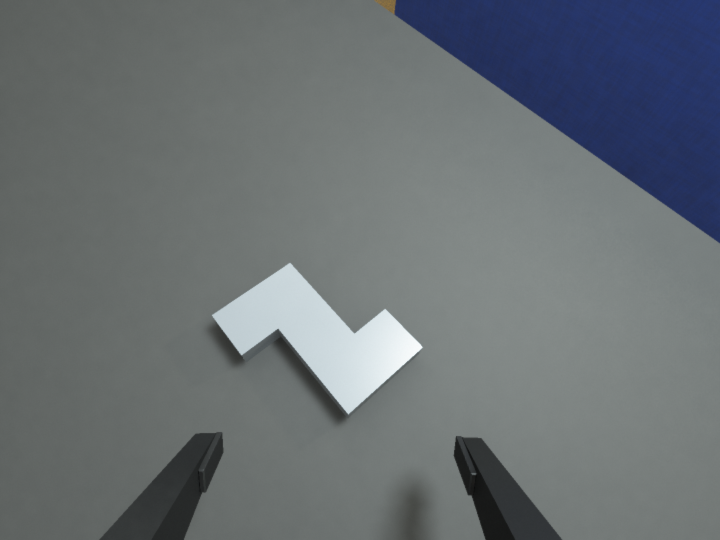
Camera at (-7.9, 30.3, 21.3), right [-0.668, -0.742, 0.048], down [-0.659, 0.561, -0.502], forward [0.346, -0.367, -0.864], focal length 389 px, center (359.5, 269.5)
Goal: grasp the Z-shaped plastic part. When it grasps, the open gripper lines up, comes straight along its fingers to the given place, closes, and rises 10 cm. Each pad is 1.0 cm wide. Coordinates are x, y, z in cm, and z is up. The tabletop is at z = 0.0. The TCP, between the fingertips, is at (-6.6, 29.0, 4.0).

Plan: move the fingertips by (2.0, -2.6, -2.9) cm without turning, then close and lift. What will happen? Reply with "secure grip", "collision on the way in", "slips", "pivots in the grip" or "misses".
slips

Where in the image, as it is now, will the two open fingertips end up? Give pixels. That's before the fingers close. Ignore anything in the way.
(260, 380) and (443, 384)

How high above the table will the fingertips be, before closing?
1.1 cm

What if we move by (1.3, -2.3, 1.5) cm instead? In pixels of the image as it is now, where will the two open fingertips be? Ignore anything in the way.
(246, 369) and (477, 374)

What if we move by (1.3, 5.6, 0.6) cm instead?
(59, 525) and (329, 527)

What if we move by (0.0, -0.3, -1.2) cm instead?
(235, 440) and (451, 443)
